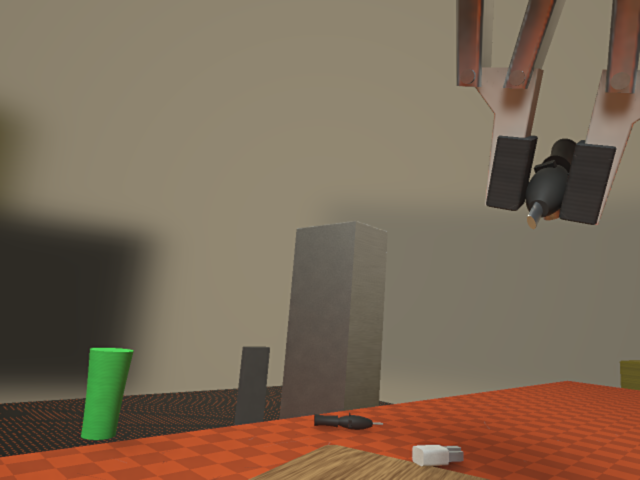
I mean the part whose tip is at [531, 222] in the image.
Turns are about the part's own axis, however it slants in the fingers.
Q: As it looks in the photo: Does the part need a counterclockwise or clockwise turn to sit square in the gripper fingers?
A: Clockwise
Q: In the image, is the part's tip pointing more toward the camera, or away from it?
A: Toward
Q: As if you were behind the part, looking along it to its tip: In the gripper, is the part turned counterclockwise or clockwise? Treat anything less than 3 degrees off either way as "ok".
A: Clockwise
